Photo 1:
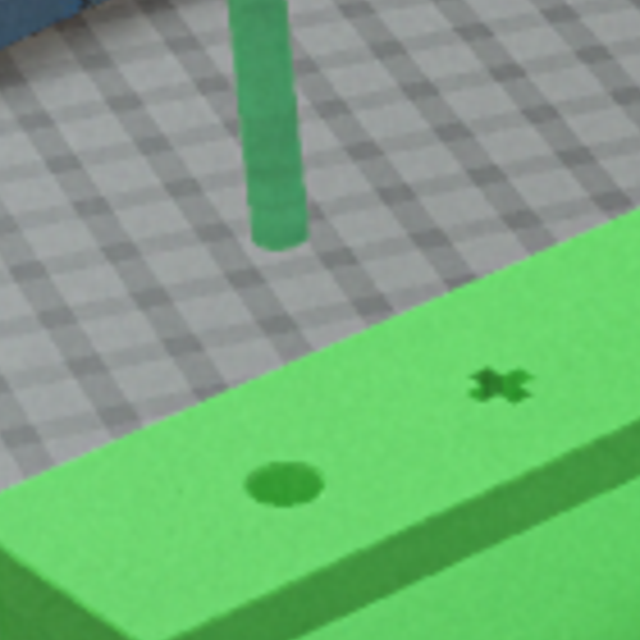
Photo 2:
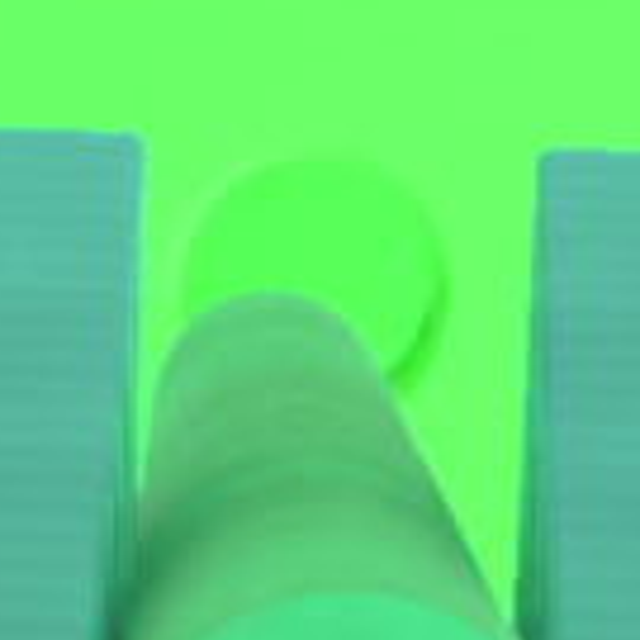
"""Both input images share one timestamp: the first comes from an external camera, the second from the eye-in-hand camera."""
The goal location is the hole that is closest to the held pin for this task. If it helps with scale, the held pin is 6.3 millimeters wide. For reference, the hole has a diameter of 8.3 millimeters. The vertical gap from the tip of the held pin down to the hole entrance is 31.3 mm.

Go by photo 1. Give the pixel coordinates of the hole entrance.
(285, 483)
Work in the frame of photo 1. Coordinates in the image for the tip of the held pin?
(280, 235)
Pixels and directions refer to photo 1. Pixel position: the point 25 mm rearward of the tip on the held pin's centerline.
(259, 31)
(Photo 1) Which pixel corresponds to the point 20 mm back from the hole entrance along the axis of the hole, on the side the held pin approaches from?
(278, 325)
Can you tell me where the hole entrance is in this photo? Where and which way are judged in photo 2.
(307, 292)
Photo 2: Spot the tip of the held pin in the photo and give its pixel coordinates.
(267, 412)
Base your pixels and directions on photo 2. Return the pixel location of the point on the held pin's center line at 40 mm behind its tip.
(297, 581)
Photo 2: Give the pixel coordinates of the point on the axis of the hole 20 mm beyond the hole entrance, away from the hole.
(300, 358)
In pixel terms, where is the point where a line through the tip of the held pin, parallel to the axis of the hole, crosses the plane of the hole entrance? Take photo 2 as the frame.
(284, 297)
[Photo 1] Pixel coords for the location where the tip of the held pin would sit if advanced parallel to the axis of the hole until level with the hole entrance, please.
(292, 484)
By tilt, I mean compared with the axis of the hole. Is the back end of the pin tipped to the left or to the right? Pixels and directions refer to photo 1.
left
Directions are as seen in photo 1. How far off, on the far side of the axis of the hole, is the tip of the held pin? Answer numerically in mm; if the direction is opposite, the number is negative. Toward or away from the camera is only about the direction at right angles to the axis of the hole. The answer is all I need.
-0.2
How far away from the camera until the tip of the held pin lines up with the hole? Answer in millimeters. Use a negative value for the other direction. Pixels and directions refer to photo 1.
0.2
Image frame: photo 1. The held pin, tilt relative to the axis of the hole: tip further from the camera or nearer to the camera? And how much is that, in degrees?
Further, 1.0 degrees
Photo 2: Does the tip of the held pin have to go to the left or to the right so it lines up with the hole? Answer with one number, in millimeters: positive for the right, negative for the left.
0.7
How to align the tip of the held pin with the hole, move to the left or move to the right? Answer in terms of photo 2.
Right
